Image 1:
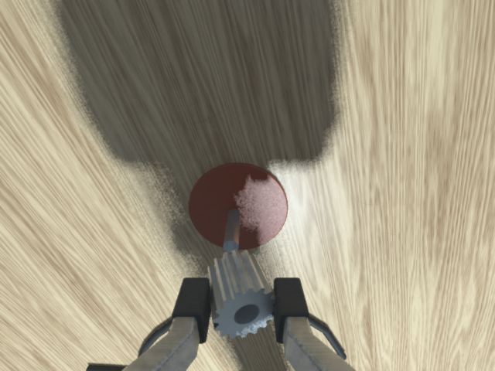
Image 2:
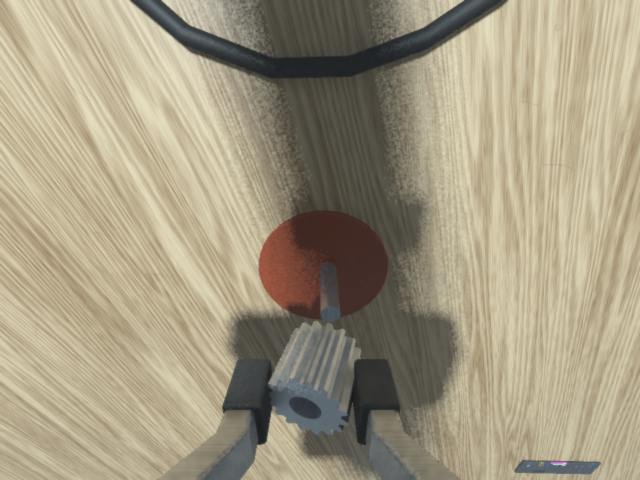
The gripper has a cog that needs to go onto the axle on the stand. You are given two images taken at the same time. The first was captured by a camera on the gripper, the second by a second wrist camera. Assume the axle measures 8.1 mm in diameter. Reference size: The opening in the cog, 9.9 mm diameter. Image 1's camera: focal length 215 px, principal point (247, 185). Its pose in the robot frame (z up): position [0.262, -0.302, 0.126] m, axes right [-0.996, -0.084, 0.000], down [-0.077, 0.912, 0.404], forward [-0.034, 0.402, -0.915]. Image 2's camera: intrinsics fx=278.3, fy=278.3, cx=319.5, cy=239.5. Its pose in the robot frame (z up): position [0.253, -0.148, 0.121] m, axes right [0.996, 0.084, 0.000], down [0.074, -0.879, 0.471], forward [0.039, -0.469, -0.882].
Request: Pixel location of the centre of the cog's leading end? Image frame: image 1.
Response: (233, 272)
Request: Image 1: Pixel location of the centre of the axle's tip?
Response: (230, 246)
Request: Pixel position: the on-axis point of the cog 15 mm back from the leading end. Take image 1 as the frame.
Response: (242, 299)
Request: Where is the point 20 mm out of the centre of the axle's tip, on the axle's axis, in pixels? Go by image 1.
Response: (227, 276)
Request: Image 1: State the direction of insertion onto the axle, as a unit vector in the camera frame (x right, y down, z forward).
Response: [0.00, -0.40, 0.91]
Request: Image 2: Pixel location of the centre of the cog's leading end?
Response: (325, 348)
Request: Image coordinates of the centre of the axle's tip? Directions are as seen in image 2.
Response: (330, 314)
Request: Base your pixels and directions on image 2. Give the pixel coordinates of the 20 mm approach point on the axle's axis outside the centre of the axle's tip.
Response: (332, 355)
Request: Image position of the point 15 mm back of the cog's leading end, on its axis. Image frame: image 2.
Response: (311, 387)
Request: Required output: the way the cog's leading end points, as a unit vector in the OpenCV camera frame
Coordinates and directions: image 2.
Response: [0.29, -0.47, 0.83]
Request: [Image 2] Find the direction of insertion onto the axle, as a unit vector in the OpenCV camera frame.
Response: [0.00, -0.47, 0.88]
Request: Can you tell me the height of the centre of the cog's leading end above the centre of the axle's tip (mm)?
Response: 17.1
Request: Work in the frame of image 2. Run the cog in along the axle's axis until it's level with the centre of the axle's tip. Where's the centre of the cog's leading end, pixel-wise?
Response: (324, 313)
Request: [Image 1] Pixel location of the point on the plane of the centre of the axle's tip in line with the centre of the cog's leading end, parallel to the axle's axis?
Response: (235, 247)
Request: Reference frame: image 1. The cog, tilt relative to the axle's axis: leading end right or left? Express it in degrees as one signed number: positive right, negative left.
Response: -16.6
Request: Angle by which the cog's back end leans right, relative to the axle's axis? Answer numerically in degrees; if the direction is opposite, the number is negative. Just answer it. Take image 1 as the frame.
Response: 16.6
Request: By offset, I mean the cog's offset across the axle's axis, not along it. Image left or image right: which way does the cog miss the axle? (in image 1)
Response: Image right
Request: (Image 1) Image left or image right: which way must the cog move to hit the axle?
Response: Image left
